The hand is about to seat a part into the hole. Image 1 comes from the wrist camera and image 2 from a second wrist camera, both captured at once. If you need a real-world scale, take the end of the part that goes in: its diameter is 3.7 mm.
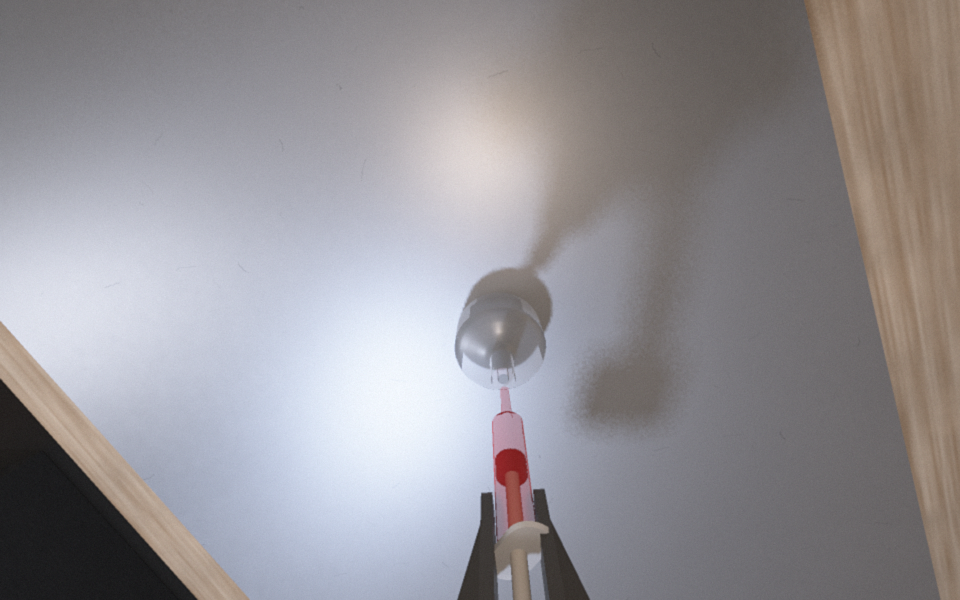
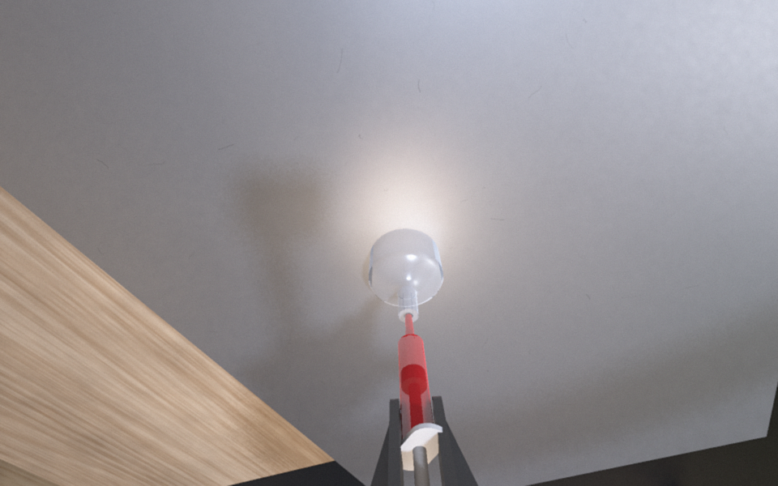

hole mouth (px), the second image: (408, 316)
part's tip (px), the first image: (504, 389)
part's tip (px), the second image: (408, 316)
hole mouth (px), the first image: (503, 379)
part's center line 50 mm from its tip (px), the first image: (514, 511)
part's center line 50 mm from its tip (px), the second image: (416, 415)

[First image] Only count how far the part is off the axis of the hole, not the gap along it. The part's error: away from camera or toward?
Away from the camera.

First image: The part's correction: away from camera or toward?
Toward the camera.
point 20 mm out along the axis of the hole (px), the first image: (506, 409)
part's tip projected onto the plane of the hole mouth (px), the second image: (408, 311)
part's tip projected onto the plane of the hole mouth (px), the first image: (504, 385)
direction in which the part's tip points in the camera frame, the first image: [0.00, -0.44, 0.90]
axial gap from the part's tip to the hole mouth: 2.8 mm
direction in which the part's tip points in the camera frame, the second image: [0.00, -0.44, 0.90]
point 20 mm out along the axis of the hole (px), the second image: (411, 352)

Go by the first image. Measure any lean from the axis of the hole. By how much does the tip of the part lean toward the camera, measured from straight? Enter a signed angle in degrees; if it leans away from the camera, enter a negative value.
8°

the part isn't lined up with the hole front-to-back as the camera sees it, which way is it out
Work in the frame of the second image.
forward, toward the camera
